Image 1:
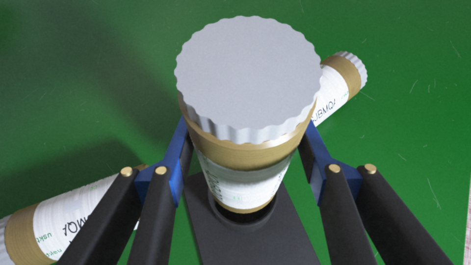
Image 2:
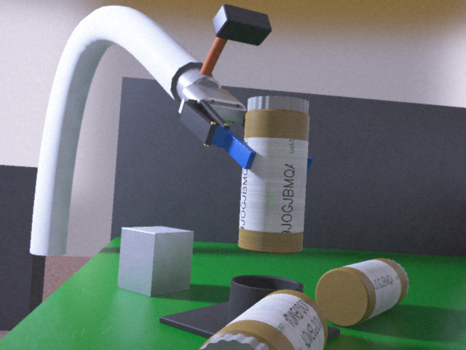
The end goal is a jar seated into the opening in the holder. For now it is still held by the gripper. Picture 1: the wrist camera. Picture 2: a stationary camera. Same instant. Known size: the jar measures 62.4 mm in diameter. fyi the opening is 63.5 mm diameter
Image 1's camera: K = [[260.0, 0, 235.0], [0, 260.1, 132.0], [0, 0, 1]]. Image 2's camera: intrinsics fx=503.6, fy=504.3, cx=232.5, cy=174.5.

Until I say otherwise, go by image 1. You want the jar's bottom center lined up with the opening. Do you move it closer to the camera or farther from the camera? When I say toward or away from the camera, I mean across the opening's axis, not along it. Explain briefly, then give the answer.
Image 1: bottom at [243, 178], opening at [242, 189]
Image 2: bottom at [270, 249], opening at [267, 281]
Let g be the gap along the axis, d the offset away from image 1's camera, and s the offset to the right in image 1
s ≈ 0.3 mm
In image 1 it looks 10.2 mm out along the axis: 0.27 g + 0.96 d = 10.2
In image 2 it looks 31.2 mm out along the axis: 0.98 g - 0.15 d - 0.11 s = 31.2
Solving: g = 32.1 mm, d = 1.6 mm
So: Closer
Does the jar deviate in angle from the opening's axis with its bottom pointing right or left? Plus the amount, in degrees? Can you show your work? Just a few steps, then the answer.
Bottom at [243, 178]
50 mm back along its center line: [244, 156]
If it were straight, that would be at [242, 156]
The difference has a component of 1.2 px right
At about 1.38 px/mm, that's 1.2 / 1.38 = 0.9 mm
Its upper end leans asin(0.9 / 50) = 1° that way, so its bottom points left
So: Left, 1 degree
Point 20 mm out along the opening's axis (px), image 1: [242, 183]
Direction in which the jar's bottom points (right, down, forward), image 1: [0.01, 0.47, 0.88]
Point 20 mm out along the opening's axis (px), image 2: [268, 261]
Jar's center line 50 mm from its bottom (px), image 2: [272, 198]
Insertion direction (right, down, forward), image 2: [-0.07, 1.00, -0.01]
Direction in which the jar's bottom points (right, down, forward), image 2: [-0.06, 1.00, -0.01]
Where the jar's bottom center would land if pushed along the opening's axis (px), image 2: [267, 282]
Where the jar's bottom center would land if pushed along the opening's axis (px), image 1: [243, 188]
